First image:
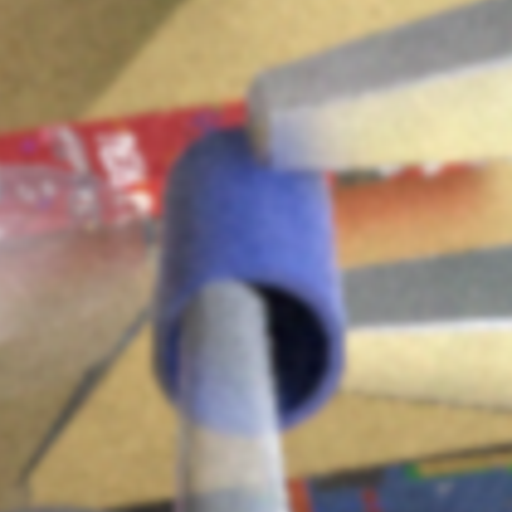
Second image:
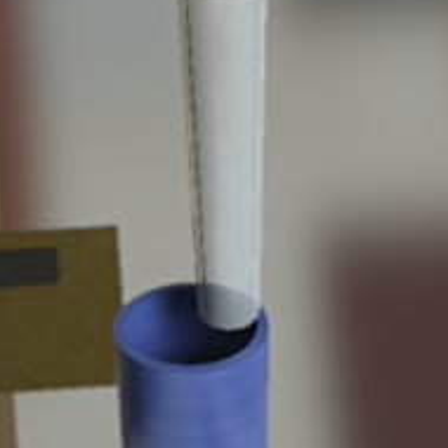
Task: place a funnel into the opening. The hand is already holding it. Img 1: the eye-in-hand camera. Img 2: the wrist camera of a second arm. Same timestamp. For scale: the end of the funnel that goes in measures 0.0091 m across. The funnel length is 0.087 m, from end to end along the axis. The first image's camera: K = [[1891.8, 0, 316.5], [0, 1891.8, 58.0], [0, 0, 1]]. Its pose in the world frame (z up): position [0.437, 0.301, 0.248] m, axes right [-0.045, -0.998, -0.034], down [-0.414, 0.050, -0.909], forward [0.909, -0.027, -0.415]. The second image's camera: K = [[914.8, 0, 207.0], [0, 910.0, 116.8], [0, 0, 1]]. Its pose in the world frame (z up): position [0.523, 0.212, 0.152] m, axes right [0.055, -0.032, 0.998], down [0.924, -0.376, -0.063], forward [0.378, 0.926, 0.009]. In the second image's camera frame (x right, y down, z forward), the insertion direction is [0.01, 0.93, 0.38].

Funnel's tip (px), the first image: (222, 314)
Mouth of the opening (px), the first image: (248, 354)
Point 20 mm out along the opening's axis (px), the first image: (251, 478)
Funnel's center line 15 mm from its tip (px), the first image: (225, 404)
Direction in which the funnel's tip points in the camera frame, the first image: [-0.07, -0.39, 0.92]
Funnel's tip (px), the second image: (228, 310)
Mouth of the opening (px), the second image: (191, 324)
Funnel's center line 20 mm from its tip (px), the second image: (225, 163)
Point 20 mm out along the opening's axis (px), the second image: (187, 172)
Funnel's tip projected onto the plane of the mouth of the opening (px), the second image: (228, 312)
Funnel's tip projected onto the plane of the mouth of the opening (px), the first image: (222, 313)

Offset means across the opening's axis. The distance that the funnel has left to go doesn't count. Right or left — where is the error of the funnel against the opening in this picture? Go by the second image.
Right

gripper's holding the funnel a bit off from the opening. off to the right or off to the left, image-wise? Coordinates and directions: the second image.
to the right

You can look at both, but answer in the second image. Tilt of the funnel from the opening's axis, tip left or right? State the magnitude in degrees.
1 degree right

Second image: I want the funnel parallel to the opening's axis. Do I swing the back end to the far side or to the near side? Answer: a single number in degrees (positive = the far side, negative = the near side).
1

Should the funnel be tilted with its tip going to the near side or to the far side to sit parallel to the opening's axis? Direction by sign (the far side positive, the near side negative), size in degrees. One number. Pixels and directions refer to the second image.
-1

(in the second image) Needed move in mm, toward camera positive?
2 mm

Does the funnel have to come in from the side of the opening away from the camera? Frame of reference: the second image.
Yes
